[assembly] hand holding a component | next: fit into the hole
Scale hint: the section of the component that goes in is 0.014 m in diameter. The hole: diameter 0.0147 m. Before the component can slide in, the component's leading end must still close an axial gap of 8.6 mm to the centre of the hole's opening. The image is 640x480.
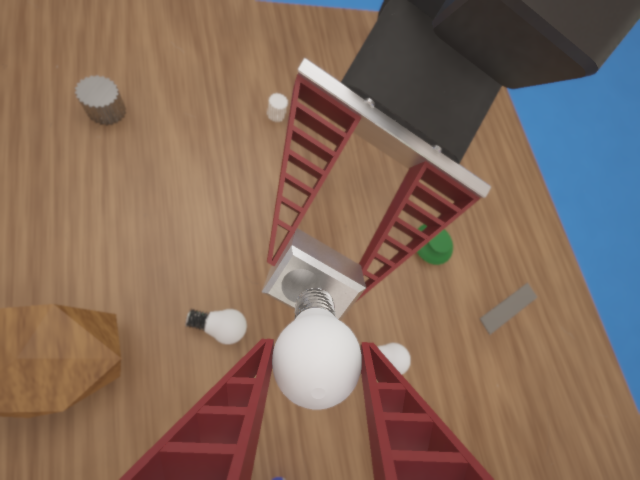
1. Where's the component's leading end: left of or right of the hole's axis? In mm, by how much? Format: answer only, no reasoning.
Right, 5.7 mm

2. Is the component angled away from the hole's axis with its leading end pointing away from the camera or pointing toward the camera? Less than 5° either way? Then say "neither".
neither

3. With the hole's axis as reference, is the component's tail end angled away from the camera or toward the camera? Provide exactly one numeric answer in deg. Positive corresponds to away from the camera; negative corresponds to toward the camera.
-1

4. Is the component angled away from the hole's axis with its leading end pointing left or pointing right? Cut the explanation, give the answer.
Left

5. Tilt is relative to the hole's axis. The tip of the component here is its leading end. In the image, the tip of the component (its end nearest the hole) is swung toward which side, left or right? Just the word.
left

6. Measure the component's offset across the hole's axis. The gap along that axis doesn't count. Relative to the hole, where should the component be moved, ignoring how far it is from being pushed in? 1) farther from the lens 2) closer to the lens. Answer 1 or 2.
2
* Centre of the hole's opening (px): (300, 286)
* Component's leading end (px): (314, 304)
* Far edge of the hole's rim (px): (299, 303)
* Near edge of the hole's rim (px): (302, 269)
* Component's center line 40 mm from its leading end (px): (318, 389)
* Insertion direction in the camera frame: [0.02, -0.35, 0.94]
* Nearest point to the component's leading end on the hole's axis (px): (299, 298)
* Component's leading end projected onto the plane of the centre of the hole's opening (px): (315, 292)
